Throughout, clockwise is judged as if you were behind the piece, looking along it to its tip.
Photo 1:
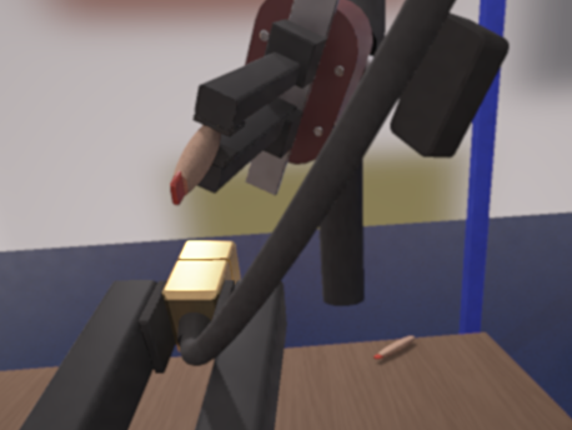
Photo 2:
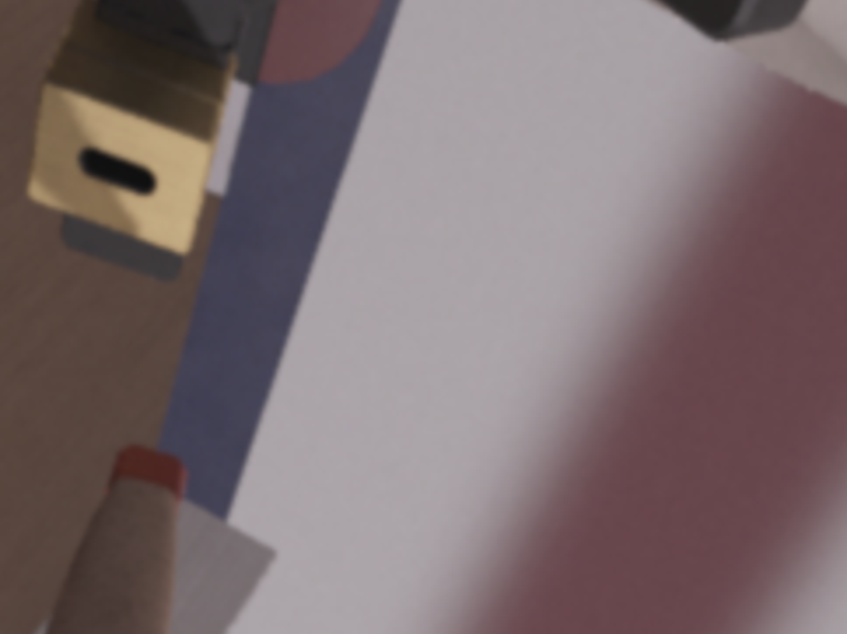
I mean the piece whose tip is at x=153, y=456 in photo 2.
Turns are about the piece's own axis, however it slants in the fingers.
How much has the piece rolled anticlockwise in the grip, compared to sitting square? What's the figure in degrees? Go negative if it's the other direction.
-18.6
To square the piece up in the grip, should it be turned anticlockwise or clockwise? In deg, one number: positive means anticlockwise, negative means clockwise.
18.6
